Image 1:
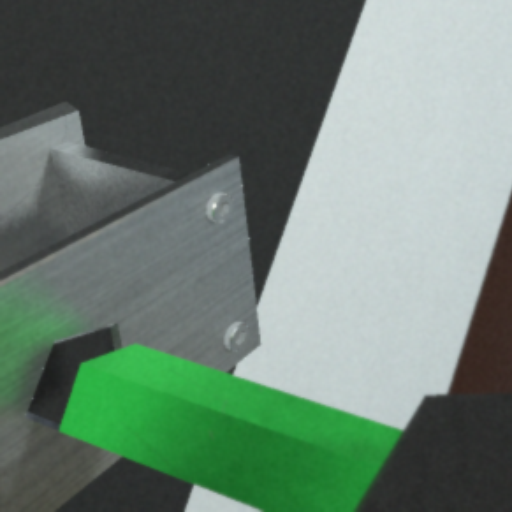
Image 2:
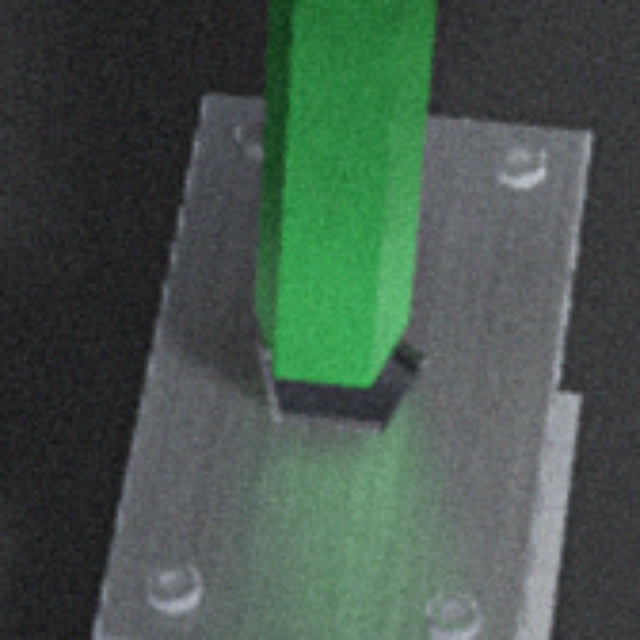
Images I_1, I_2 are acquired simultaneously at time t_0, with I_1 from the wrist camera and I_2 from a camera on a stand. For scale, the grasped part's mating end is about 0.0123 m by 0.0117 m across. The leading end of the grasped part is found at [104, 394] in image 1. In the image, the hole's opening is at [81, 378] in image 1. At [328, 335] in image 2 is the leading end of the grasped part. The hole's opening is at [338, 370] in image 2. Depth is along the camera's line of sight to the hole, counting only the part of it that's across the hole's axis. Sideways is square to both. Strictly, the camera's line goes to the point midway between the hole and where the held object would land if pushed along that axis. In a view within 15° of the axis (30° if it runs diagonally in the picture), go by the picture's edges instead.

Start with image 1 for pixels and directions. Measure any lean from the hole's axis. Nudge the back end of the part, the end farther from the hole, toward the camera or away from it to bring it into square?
Away from it

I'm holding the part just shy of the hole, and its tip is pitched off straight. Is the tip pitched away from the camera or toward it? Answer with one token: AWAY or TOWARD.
AWAY

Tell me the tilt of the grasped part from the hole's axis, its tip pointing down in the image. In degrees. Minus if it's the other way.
1
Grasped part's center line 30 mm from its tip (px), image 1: [302, 465]
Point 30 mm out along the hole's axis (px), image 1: [275, 455]
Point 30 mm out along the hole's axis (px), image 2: [343, 102]
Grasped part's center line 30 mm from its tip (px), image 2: [347, 64]
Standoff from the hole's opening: 3.9 mm
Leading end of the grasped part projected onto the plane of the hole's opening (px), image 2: [328, 368]
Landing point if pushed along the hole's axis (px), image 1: [81, 385]

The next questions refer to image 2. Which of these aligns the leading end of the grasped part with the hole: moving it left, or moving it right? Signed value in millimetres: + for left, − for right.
-0.8
